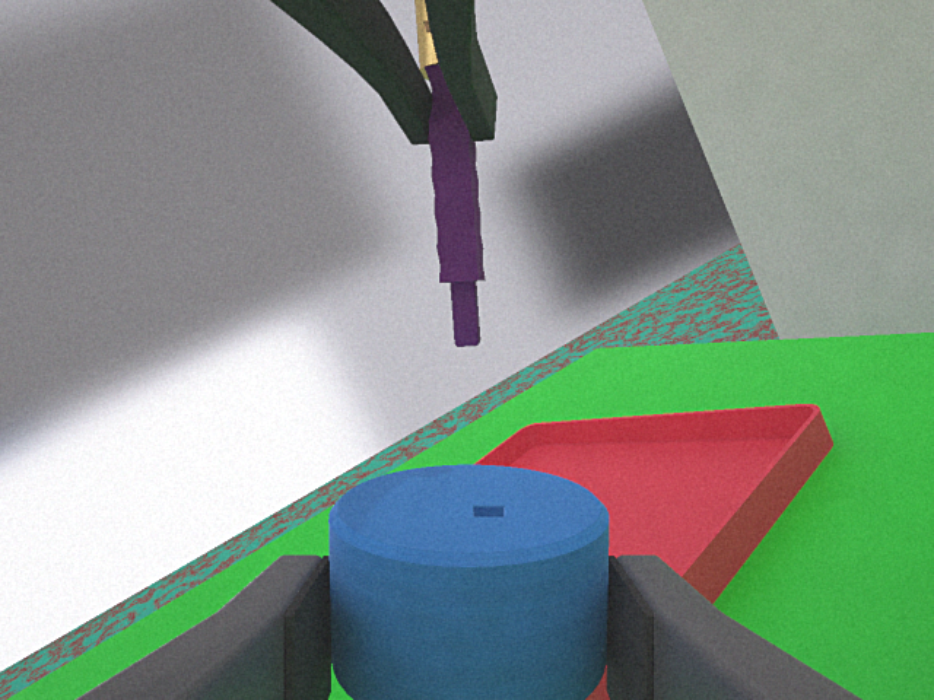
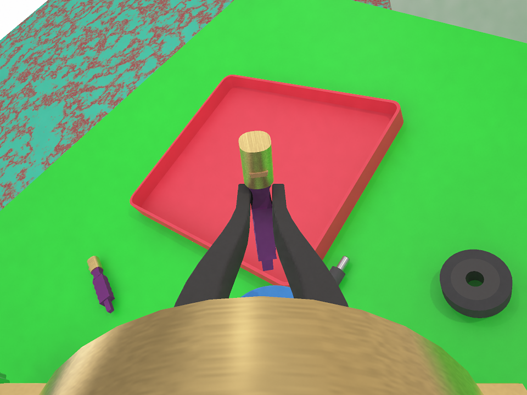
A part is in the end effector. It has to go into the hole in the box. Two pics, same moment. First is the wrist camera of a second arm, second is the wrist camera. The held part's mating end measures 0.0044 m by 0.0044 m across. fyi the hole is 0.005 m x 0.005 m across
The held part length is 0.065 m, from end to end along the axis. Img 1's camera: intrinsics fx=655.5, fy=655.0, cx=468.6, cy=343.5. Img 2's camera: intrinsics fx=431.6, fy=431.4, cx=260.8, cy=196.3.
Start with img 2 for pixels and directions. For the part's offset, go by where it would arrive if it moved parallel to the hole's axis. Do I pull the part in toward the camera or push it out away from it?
Pull it in toward the camera, 18 mm.

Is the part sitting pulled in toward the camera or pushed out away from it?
Pushed out away from the camera, 18 mm.

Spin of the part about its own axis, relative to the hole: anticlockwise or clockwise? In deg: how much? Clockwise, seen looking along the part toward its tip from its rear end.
Clockwise, 7 deg

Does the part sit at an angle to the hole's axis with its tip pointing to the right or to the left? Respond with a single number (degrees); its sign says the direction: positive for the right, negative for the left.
4

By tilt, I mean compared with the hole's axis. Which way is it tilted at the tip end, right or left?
right
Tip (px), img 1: [468, 345]
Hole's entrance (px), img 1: [489, 510]
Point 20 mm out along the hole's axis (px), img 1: [489, 385]
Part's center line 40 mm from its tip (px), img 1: [452, 125]
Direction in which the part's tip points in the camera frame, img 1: [0.07, 0.99, 0.08]
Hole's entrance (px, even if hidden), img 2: [287, 337]
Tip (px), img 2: [267, 266]
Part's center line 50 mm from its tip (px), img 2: [258, 176]
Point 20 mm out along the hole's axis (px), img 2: [289, 312]
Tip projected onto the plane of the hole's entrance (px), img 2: [267, 299]
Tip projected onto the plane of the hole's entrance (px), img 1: [468, 474]
